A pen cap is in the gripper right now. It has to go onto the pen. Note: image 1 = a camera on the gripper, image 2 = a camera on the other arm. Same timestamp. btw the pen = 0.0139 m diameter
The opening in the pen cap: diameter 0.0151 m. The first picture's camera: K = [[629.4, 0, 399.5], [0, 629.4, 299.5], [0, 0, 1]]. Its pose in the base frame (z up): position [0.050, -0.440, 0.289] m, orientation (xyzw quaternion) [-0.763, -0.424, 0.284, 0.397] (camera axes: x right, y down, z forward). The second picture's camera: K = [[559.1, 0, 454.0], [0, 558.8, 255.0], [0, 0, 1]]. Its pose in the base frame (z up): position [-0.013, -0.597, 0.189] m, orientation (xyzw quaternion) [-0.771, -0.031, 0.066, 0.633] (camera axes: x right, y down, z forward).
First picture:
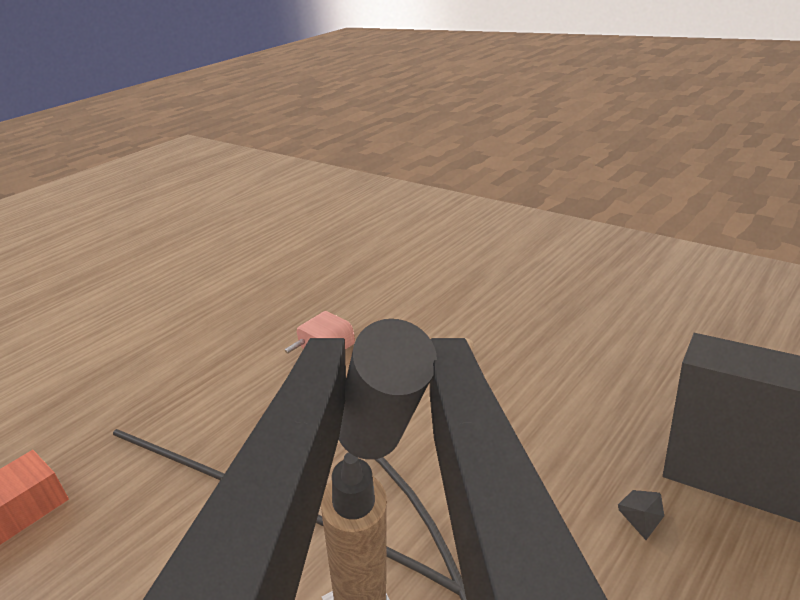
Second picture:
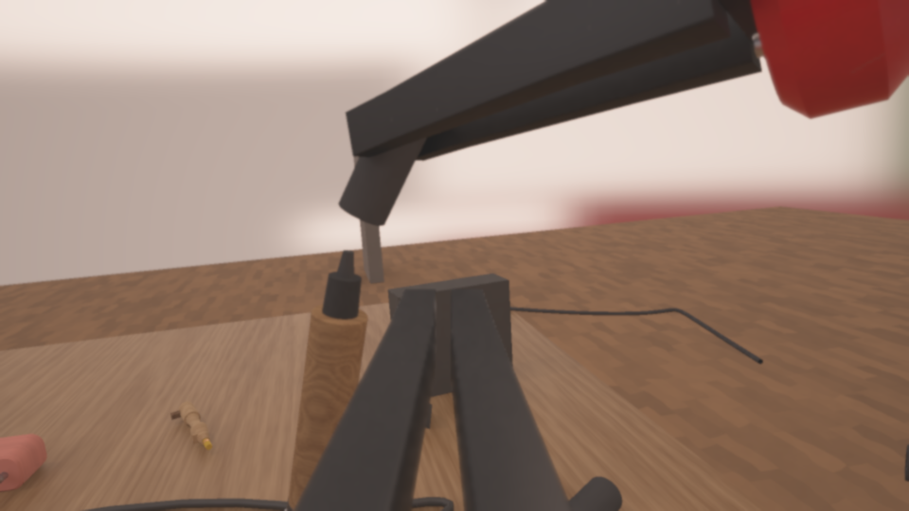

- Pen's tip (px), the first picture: (350, 457)
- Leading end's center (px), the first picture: (369, 426)
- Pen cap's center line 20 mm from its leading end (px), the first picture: (379, 399)
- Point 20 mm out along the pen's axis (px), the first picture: (348, 417)
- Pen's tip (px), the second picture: (348, 251)
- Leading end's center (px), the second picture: (361, 214)
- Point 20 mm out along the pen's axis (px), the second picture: (355, 198)
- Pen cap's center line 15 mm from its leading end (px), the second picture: (378, 178)
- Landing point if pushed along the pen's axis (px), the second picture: (356, 249)
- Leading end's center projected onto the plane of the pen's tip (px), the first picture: (369, 453)
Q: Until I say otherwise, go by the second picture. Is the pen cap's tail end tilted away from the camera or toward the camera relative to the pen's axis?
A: Toward
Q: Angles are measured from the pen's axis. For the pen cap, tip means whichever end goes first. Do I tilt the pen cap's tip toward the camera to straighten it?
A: Yes.
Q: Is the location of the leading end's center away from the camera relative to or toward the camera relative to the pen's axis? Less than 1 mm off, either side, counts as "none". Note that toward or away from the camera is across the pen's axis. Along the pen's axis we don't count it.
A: Away
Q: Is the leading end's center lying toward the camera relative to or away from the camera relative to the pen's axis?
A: Away
